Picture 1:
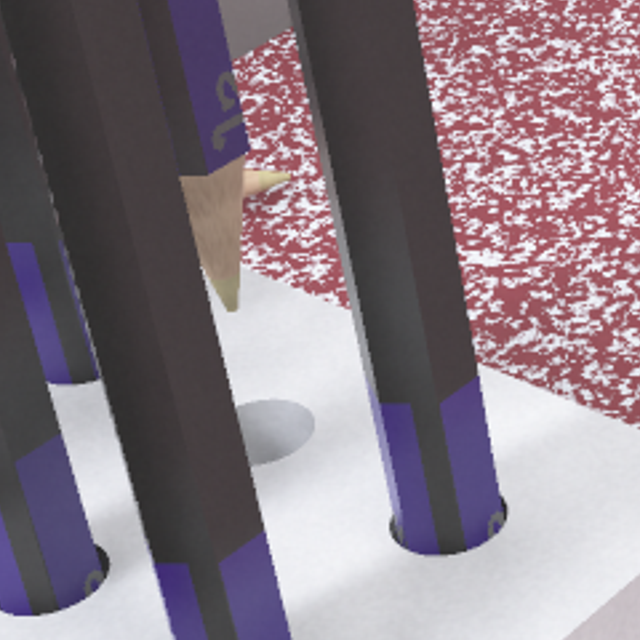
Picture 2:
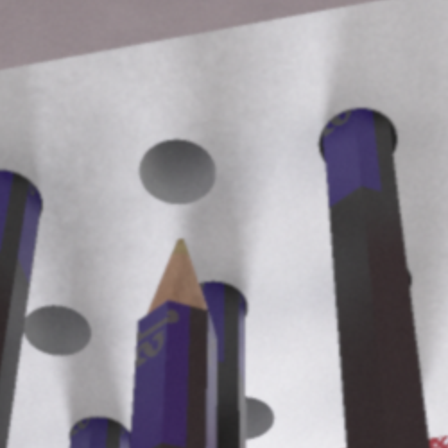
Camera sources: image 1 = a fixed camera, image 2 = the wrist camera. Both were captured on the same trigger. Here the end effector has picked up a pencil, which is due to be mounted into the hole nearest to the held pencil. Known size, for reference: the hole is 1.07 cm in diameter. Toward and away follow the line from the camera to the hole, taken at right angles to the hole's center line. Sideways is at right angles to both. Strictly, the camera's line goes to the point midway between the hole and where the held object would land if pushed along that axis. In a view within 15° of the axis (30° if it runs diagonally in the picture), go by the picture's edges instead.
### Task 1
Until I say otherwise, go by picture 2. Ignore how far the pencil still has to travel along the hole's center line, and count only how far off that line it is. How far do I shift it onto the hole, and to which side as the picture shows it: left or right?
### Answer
0.8 mm to the left
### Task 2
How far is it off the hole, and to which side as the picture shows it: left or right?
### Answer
0.8 mm to the right
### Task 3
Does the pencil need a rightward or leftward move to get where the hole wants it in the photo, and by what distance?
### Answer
Leftward, 0.8 mm
